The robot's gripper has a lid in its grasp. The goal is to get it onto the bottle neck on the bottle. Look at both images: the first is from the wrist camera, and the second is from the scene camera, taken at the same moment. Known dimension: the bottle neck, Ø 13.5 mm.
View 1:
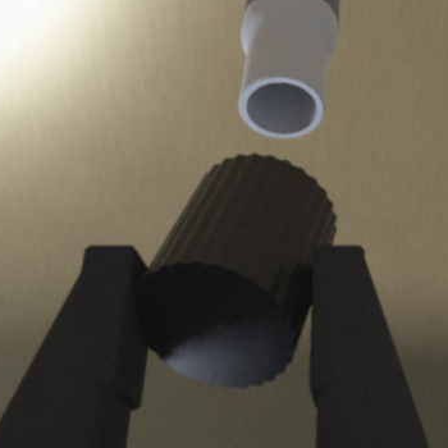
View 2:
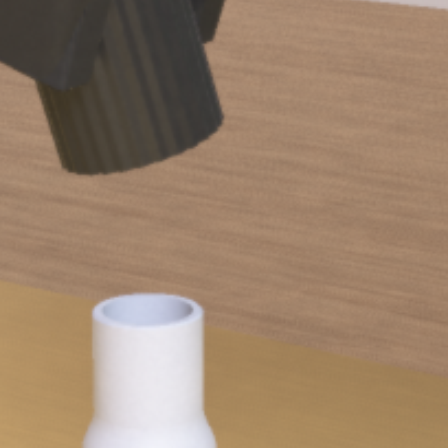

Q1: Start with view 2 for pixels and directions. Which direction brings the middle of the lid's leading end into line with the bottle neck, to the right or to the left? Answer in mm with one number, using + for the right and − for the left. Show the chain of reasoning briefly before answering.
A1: Leading end at (142, 140), bottle neck at (147, 309)
Gap along the axis ≈ 21.2 mm
Pushed straight on, it lands at (144, 311)
Its miss has a component of 2.9 px to the left
Scale that way ≈ 8.25 px/mm
Offset = 2.9 / 8.25 = 0.4 mm
=> 0.4

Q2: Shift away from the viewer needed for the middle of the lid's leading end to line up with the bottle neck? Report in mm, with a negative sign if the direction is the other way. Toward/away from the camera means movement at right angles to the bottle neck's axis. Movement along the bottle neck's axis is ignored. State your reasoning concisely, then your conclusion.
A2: View 2: leading end at (142, 140), bottle neck at (147, 309)
View 1: leading end at (266, 213), bottle neck at (281, 108)
Let g be the gap along the axis, d the offset away from view 2's camera, and s the offset to the right in view 2
s ≈ -0.3 mm
In view 2 it looks 20.1 mm out along the axis: 0.95 g + 0.31 d = 20.1
In view 1 it looks -0.6 mm across the axis (right is positive): 0.76 d + 0.65 s = -0.6
Solving: g = 21.3 mm, d = -0.5 mm
=> 0.5

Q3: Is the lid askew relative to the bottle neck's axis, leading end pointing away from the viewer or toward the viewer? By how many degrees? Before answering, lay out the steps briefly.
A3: If it were straight, the lid would be seen about 76° from end-on
It's seen about 73° from end-on
Its tail end leans 76 - 73 = 3° toward the viewer, so its leading end points away from the viewer
=> 3° away

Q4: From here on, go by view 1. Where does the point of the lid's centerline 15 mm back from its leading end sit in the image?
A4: (230, 290)

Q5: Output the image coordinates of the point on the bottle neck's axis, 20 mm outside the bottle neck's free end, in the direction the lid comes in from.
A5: (271, 206)

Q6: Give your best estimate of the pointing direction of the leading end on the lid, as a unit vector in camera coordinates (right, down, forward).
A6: [0.20, -0.47, 0.86]

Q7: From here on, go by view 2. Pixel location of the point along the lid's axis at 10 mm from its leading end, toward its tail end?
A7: (118, 61)

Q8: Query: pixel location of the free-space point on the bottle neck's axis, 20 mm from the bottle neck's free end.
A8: (145, 149)

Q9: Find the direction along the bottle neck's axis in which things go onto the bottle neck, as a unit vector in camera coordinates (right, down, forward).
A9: [0.01, 0.94, 0.35]

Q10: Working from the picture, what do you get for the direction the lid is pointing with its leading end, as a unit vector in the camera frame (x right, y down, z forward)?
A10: [0.28, 0.88, 0.39]

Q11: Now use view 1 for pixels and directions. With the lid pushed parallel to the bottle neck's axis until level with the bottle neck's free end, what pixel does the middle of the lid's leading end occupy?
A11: (278, 108)
